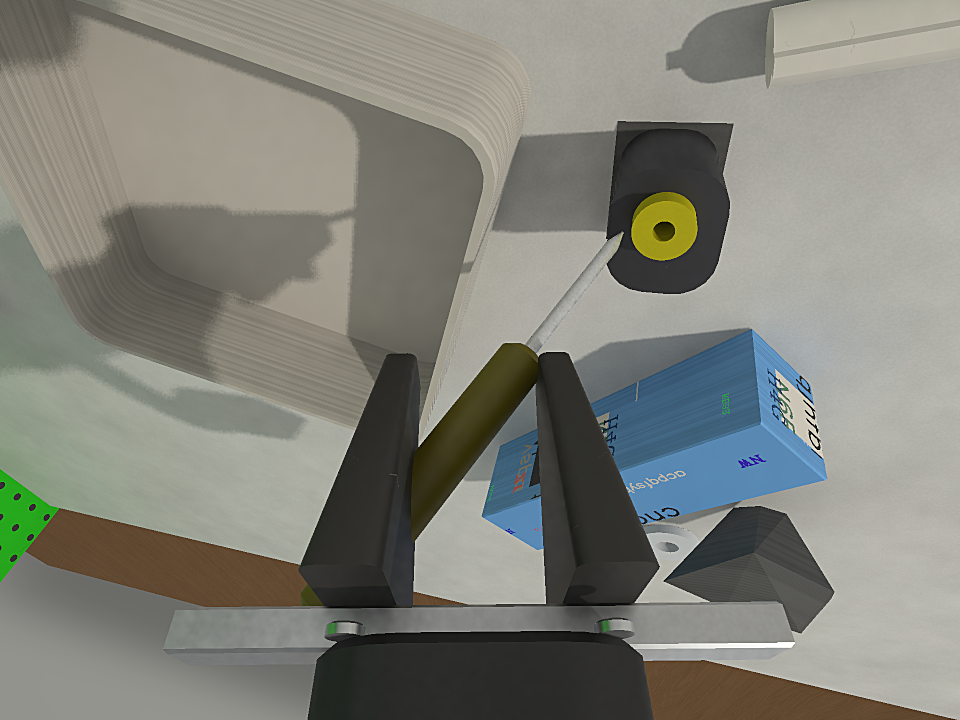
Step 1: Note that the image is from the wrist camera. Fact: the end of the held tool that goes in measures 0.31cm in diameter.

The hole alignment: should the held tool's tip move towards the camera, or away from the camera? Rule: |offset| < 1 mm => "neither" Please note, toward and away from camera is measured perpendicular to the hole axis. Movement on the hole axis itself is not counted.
neither
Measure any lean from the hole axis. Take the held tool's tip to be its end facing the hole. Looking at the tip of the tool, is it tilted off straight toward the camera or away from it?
Toward
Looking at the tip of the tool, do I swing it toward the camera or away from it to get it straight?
Away
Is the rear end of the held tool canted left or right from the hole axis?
Left
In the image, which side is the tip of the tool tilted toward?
Right
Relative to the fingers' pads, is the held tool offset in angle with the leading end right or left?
Right
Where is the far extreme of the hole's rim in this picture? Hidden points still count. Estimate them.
(662, 241)
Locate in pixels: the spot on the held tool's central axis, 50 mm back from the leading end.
(491, 399)
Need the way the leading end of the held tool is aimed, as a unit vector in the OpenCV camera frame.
[0.60, -0.73, 0.31]
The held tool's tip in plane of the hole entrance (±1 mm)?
Yes
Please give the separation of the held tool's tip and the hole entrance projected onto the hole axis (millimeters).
0 mm
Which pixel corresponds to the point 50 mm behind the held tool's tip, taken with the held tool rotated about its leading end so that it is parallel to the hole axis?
(604, 360)
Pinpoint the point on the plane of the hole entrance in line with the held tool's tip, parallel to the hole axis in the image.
(622, 231)
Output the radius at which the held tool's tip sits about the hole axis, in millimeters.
9 mm
